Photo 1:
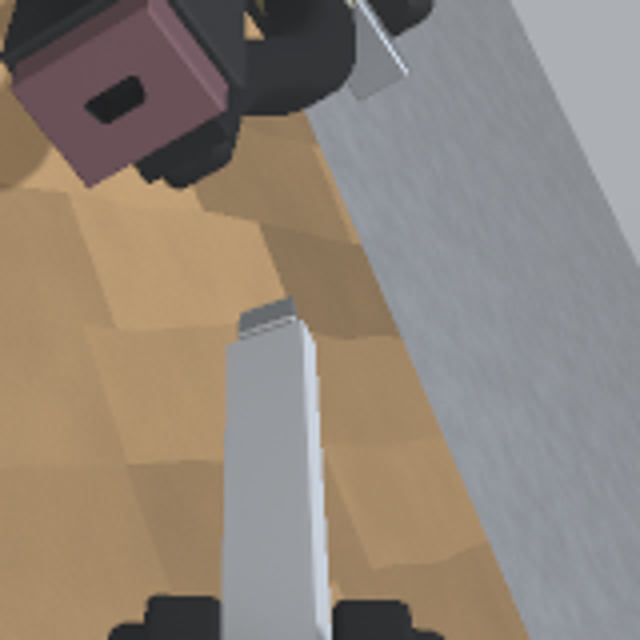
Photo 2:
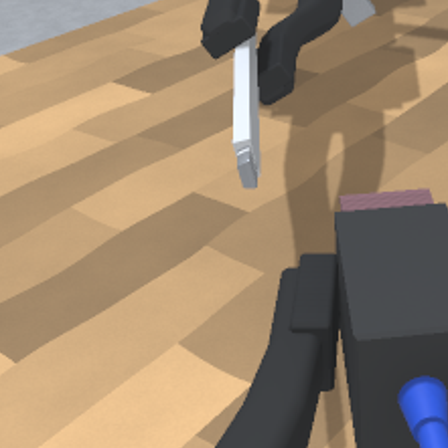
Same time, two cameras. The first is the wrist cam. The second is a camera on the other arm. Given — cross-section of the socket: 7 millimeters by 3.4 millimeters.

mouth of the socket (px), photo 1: (117, 101)
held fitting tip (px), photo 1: (270, 313)
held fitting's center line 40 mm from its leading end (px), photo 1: (275, 574)
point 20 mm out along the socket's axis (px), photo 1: (103, 192)
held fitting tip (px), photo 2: (246, 176)
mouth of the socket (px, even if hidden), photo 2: (385, 237)
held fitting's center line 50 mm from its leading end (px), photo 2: (246, 63)
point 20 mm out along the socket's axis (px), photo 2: (370, 176)
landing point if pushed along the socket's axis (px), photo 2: (246, 225)
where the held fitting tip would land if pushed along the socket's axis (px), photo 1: (269, 235)
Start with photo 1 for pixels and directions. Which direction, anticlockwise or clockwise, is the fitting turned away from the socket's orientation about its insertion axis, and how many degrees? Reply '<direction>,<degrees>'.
clockwise,10
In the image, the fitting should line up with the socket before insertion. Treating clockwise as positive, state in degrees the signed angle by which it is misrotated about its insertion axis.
+10°
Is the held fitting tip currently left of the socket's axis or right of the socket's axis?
right
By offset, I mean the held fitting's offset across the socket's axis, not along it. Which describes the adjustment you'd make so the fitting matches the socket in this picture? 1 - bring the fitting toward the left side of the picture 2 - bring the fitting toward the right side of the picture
1
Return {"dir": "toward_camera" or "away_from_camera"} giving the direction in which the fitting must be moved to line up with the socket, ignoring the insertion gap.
{"dir": "toward_camera"}
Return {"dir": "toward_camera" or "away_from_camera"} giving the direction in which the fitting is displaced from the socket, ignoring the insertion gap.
{"dir": "away_from_camera"}
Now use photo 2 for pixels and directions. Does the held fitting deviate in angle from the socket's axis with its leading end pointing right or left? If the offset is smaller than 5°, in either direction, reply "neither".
neither
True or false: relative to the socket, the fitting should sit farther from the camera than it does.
True
